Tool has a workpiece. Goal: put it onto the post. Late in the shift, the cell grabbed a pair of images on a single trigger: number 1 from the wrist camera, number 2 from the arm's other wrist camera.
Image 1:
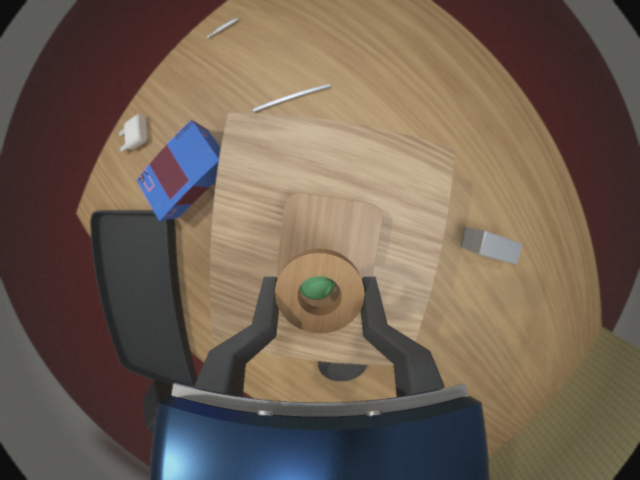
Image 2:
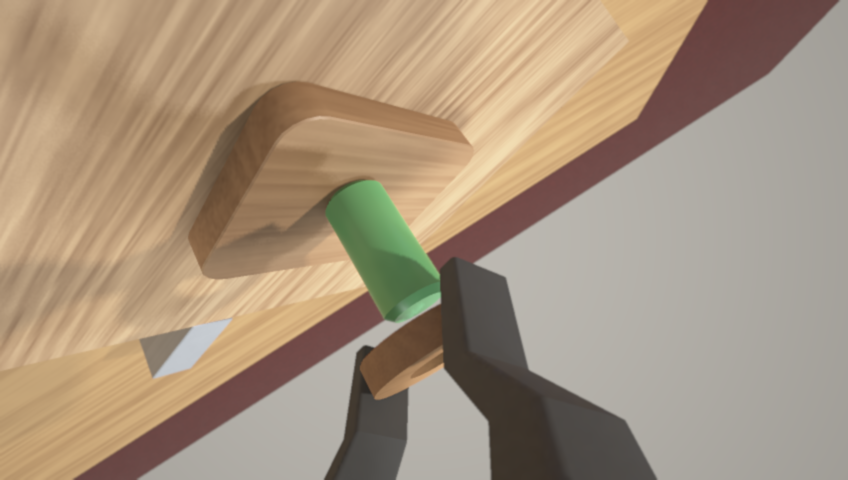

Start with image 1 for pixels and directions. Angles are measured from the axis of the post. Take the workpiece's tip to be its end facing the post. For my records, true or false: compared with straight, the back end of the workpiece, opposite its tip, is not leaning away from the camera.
False

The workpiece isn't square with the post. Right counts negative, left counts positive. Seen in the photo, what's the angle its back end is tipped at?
2°

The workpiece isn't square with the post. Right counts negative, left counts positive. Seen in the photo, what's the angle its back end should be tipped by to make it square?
-2°
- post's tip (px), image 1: (316, 284)
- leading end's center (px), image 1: (320, 289)
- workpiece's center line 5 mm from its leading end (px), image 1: (319, 293)
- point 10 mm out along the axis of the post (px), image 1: (315, 292)
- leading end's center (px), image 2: (426, 330)
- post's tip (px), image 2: (419, 307)
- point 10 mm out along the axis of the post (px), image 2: (439, 341)
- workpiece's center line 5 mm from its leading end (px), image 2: (436, 347)
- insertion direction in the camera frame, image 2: [-0.52, -0.79, 0.32]
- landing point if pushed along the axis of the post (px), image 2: (415, 311)
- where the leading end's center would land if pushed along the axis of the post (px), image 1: (320, 284)

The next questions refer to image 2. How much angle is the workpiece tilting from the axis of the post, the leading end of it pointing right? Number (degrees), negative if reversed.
0
